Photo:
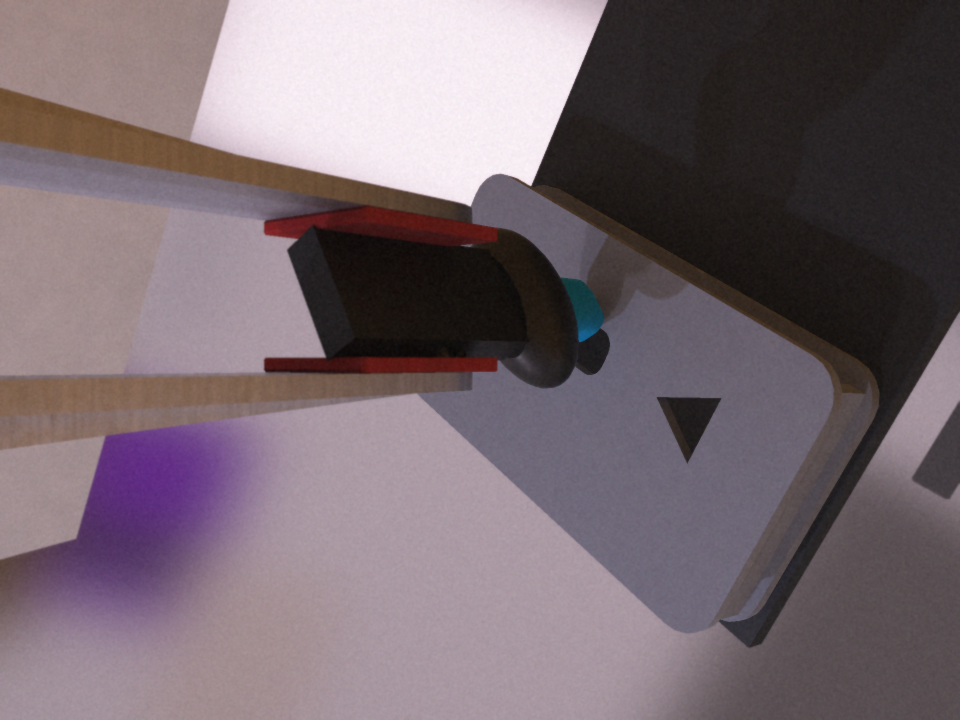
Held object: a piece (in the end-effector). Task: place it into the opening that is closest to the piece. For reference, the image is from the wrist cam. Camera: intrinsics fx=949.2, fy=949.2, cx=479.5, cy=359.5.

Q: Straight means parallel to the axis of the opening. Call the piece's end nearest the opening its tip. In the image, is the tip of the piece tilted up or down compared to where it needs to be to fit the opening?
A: up

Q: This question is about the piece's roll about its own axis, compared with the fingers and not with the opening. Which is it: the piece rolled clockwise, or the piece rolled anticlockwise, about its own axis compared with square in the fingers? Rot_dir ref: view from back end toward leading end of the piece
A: Anticlockwise

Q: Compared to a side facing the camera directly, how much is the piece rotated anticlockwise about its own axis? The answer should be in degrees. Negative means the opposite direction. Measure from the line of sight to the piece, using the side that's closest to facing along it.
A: 34

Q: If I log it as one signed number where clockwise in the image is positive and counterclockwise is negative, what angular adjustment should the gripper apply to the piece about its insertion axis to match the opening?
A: -32°

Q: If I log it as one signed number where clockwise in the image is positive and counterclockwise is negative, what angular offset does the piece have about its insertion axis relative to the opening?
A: 32°

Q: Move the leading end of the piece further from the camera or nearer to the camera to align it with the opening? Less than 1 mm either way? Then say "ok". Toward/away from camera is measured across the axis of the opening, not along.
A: Further

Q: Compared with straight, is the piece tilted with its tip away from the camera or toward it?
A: It's tilted with its tip away from the camera.

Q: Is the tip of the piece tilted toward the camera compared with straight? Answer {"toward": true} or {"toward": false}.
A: {"toward": false}

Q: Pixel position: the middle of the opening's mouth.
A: (582, 344)

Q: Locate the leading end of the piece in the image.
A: (588, 311)

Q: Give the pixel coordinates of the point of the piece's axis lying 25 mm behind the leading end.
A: (500, 305)

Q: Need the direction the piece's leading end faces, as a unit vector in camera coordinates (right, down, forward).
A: [0.64, 0.00, 0.77]

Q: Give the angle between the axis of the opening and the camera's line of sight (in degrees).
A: 40

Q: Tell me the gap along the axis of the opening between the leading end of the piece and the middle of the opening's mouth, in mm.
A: 1.6

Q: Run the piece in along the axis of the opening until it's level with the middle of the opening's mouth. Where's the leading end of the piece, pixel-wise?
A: (594, 312)

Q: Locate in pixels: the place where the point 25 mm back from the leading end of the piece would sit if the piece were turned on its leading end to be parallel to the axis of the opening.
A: (488, 298)
